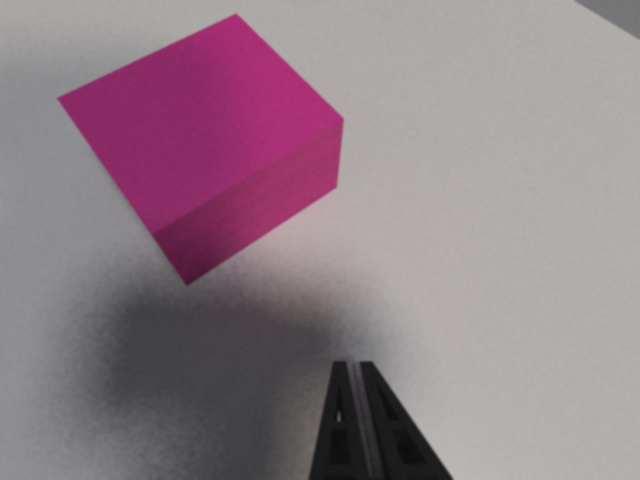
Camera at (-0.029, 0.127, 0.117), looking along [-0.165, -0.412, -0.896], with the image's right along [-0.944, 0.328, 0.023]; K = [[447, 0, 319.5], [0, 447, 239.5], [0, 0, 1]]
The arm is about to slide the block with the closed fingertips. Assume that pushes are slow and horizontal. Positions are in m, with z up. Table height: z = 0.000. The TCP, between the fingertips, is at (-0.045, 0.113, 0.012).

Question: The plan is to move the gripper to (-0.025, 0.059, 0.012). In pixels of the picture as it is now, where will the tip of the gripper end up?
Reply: (211, 201)

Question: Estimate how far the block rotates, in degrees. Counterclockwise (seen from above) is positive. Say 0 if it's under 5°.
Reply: -14

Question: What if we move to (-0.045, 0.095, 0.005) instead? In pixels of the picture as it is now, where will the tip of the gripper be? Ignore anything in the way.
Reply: (324, 306)

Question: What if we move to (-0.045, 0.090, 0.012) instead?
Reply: (319, 280)

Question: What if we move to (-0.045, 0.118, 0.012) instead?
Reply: (360, 391)
